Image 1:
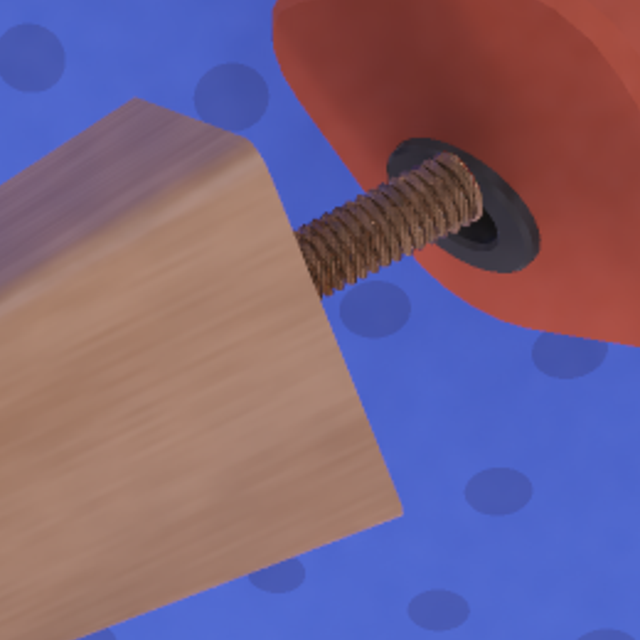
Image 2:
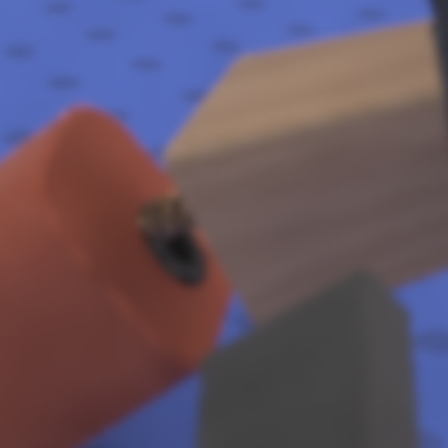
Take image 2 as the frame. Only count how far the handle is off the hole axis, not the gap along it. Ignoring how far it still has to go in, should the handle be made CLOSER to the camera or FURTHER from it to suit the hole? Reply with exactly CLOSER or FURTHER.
FURTHER

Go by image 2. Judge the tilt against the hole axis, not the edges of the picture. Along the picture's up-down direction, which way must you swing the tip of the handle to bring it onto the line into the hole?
Downward

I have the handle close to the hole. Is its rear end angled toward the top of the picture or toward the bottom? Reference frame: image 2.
Bottom

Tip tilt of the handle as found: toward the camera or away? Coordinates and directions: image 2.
As found, the tip is tilted 11° away from the camera.

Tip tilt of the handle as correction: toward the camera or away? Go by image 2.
As correction, the tip should be tilted 11° toward the camera.

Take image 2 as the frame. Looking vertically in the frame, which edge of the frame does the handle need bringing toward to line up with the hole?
The bottom edge
